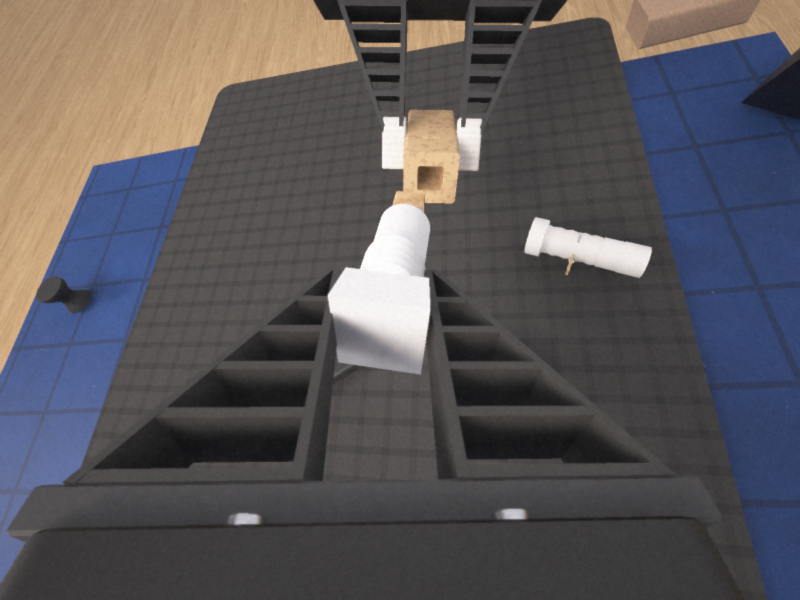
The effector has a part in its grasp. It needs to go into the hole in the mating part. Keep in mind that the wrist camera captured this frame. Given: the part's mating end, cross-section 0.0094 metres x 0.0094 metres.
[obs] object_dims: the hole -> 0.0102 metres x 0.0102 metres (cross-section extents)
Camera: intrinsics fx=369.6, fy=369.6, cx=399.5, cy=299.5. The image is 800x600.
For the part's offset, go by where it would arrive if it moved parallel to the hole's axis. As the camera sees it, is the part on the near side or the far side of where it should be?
the near side
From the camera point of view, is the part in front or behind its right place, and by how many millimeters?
In front, 6.2 mm
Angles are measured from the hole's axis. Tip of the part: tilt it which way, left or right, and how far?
5.1° to the left
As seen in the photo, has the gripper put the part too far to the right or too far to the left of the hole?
It has put it too far to the left.
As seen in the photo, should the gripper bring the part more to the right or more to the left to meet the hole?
It should bring it more to the right.
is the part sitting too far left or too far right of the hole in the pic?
too far left
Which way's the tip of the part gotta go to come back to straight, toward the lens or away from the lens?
Away
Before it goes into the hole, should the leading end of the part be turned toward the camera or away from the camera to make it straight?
away
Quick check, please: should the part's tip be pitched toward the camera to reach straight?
No
